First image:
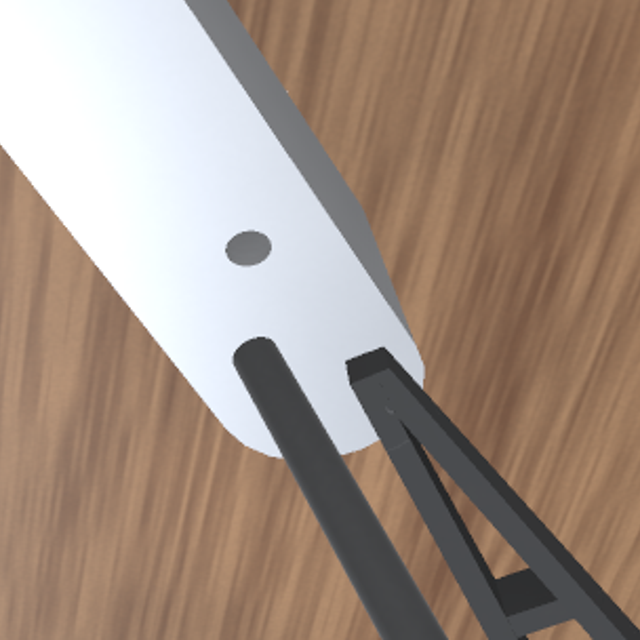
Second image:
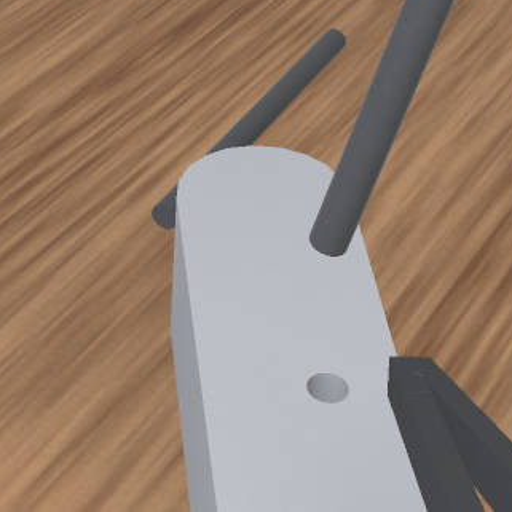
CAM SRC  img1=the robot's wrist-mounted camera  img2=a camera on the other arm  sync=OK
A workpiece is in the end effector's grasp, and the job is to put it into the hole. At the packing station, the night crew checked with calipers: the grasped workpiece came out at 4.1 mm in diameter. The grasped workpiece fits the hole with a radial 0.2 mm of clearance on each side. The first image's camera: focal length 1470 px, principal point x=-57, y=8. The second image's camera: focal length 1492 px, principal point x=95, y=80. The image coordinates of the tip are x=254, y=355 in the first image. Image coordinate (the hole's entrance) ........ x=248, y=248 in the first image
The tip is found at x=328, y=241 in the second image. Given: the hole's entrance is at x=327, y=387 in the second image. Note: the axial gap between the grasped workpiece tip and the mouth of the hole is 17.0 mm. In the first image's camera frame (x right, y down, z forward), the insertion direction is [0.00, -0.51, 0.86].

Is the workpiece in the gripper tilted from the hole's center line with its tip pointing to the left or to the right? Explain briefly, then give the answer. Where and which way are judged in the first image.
Tip at x=254, y=355
20 mm back along its center line: x=358, y=539
If it were straight, that would be at x=302, y=546
The difference has a component of 55.7 px to the right
At about 13.54 px/mm, that's 55.7 / 13.54 = 4.1 mm
Its back end leans asin(4.1 / 20) = 12° that way, so its tip points to the left
Answer: left
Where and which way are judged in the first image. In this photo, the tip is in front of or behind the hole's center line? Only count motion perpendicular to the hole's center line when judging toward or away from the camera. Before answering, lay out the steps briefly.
The first image: tip at x=254, y=355, hole at x=248, y=248
The second image: tip at x=328, y=241, hole at x=327, y=387
Let g be the gap along the axis, d the offset away from the first image's camera, and s the offset to the right in the first image
s ≈ -1.9 mm
In the first image it looks 8.9 mm out along the axis: 0.66 g + 0.75 d + 0.01 s = 8.9
In the second image it looks 14.4 mm out along the axis: 0.72 g - 0.7 d - 0.03 s = 14.4
Solving: g = 17.0 mm, d = -3.0 mm
Answer: in front
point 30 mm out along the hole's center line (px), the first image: x=315, y=494
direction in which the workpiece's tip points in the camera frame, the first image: [-0.21, -0.49, 0.84]
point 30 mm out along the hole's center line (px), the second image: x=356, y=158
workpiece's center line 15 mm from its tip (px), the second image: x=373, y=132
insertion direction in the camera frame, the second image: [-0.01, 0.84, 0.55]
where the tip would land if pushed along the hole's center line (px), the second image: x=313, y=364
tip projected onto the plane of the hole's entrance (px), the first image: x=222, y=229
